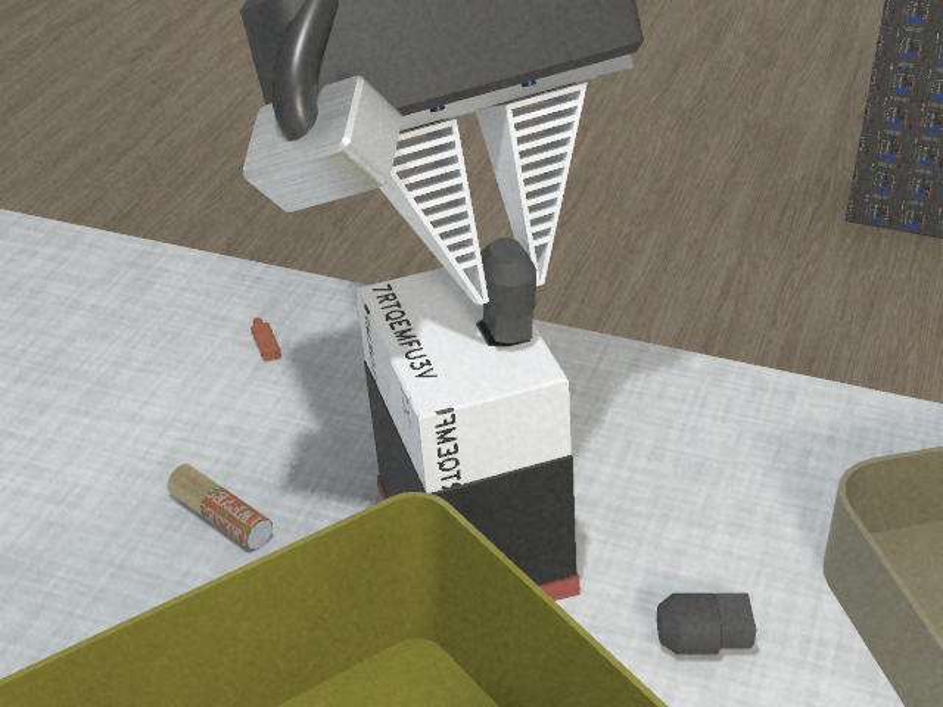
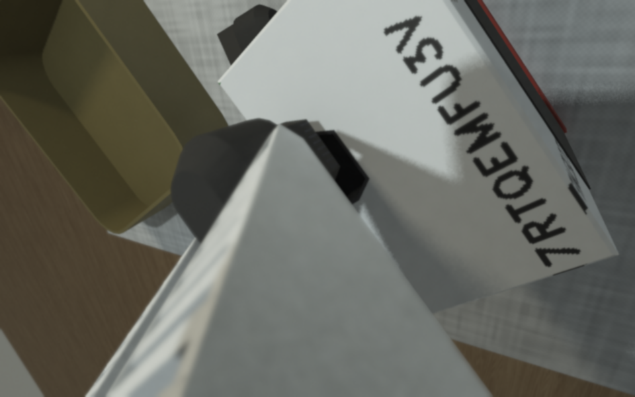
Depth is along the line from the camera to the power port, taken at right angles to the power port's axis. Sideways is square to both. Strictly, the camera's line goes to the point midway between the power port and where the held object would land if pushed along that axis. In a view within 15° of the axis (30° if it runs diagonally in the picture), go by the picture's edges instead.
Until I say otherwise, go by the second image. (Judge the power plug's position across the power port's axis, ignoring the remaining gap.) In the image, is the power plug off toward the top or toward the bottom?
Top
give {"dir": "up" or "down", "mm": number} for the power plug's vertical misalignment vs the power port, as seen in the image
{"dir": "up", "mm": 6.1}
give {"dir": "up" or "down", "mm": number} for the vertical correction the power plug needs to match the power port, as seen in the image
{"dir": "down", "mm": 6.1}
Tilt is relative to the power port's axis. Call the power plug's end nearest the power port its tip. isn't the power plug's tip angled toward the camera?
yes
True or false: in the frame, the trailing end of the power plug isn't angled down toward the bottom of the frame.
True
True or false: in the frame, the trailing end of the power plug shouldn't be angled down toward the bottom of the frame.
False
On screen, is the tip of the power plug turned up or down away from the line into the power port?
down
